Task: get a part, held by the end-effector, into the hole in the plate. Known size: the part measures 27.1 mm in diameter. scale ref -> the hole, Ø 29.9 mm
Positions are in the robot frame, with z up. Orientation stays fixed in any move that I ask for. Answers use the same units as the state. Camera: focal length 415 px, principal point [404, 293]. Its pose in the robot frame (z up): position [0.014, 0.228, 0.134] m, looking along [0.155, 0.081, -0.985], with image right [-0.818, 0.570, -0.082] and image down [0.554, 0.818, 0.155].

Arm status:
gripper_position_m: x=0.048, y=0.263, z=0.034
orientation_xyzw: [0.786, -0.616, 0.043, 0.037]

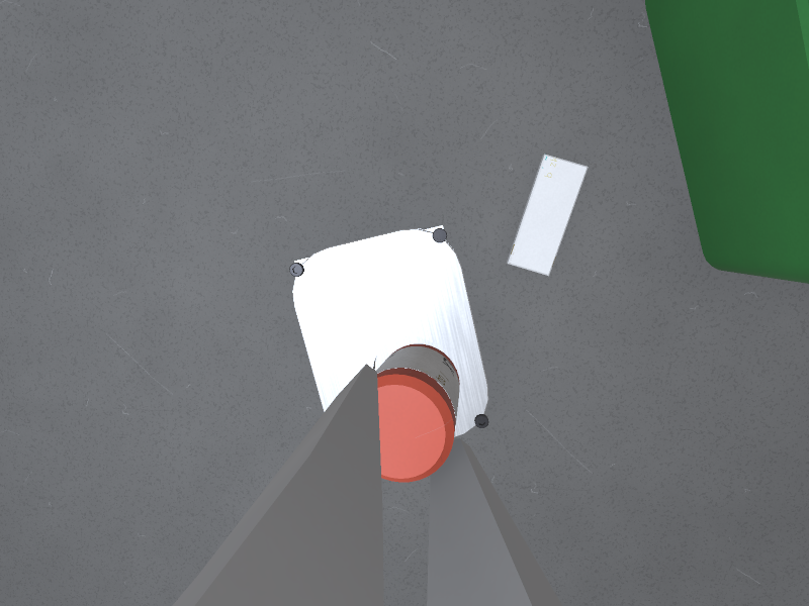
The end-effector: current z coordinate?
0.034
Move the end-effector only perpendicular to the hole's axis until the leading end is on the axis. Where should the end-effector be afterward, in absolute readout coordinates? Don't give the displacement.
x=0.054, y=0.264, z=0.034
